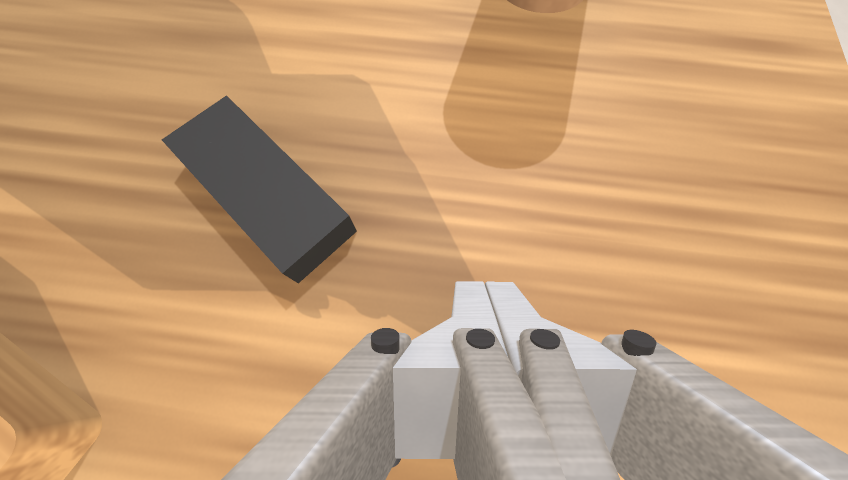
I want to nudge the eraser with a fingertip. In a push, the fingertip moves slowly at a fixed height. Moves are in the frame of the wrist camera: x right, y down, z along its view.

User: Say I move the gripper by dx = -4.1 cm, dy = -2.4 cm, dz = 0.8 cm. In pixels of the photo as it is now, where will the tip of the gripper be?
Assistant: (317, 220)

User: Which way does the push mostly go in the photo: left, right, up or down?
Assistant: left

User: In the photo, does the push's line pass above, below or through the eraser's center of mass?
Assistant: Through it

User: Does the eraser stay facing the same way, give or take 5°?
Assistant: Yes
